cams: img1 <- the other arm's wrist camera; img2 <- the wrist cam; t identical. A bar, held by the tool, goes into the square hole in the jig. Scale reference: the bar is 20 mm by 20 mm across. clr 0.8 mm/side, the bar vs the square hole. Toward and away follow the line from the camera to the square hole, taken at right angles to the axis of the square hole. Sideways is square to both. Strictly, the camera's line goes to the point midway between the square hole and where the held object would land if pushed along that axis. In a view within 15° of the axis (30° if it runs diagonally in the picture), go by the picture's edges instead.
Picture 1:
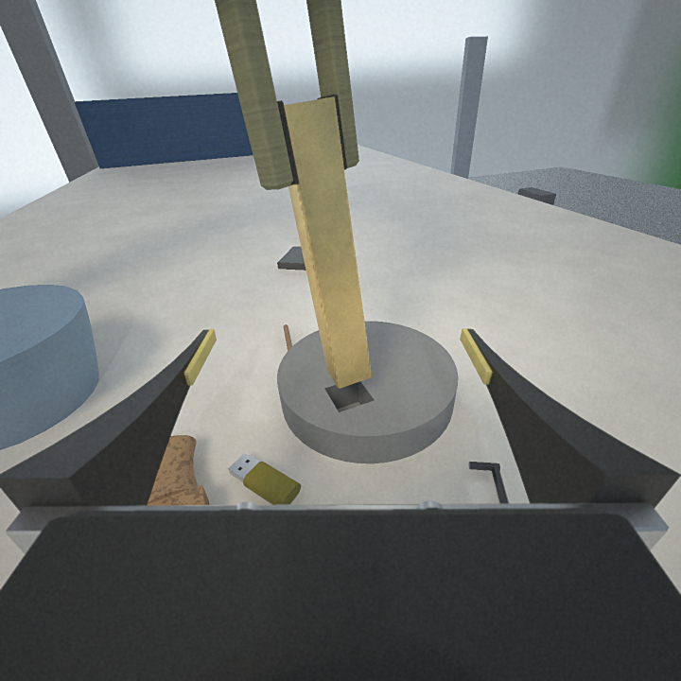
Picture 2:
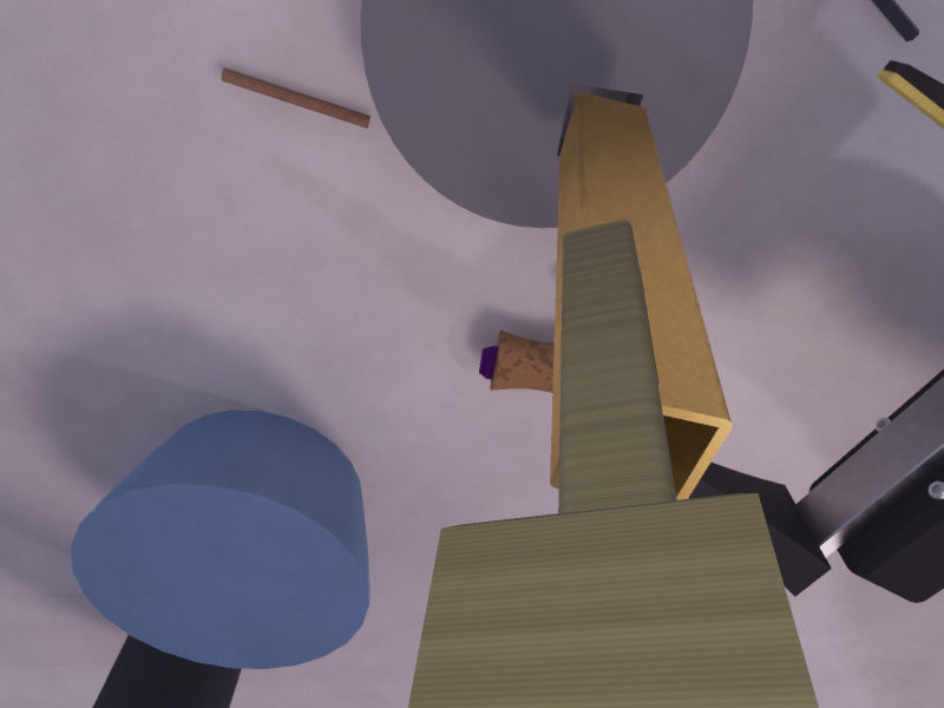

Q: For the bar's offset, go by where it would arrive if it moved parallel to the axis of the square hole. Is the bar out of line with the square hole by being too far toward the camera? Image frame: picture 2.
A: Yes
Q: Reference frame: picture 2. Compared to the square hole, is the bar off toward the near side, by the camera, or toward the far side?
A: Toward the near side, 1.9 mm.
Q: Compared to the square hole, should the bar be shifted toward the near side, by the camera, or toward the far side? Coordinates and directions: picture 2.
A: Toward the far side, 1.9 mm.
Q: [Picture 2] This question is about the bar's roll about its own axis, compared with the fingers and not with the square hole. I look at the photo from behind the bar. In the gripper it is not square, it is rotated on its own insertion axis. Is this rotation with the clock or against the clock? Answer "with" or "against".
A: with
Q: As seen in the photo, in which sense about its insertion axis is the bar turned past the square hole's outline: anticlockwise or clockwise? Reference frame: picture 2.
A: clockwise
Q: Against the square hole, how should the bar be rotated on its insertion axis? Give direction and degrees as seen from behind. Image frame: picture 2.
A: Anticlockwise 3°
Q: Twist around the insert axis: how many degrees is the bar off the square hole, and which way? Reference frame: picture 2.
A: 3°, clockwise
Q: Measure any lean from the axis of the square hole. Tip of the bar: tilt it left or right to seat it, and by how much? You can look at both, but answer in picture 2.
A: Left by 6°
